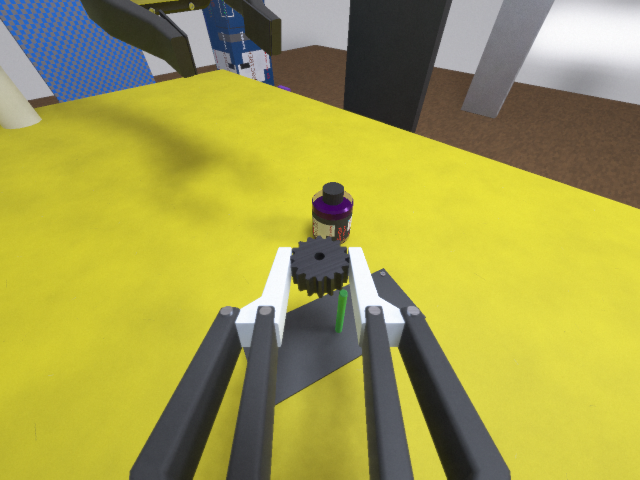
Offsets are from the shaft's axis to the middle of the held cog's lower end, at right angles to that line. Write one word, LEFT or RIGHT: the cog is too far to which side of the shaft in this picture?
LEFT
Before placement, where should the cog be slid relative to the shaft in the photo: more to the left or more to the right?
It should be slid more to the right.
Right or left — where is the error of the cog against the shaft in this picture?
Left
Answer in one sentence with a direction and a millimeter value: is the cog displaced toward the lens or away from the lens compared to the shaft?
It is displaced 2.5 mm away from the lens.
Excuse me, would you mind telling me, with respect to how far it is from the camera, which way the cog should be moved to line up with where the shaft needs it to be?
Nearer the camera
